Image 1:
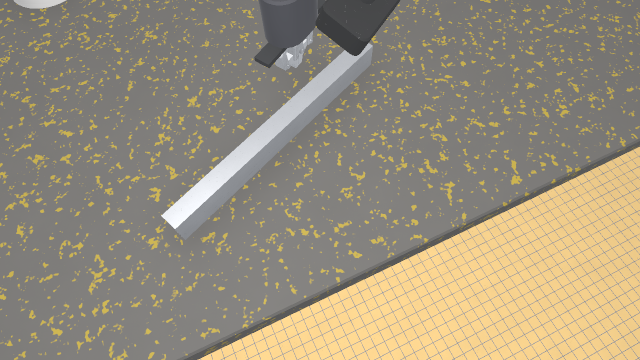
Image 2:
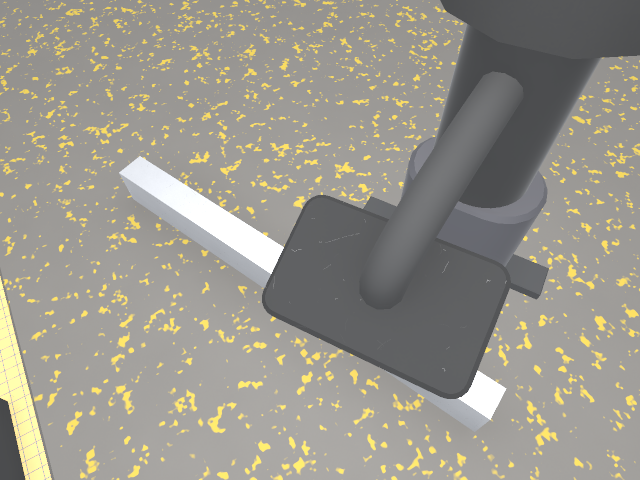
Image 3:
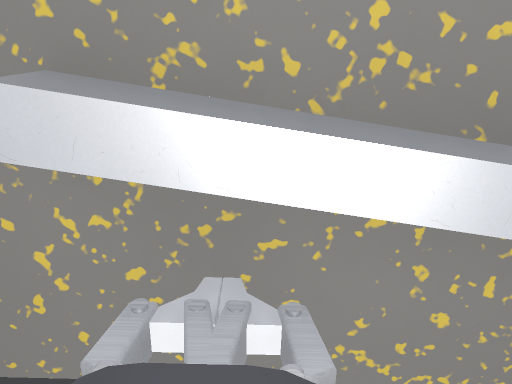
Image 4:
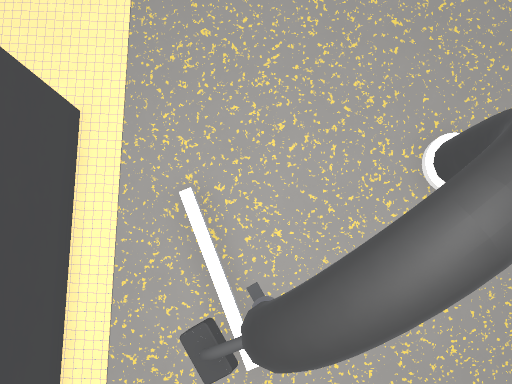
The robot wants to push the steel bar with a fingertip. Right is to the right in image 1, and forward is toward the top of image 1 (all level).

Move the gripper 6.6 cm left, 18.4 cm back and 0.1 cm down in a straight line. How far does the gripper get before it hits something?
About 7.3 cm
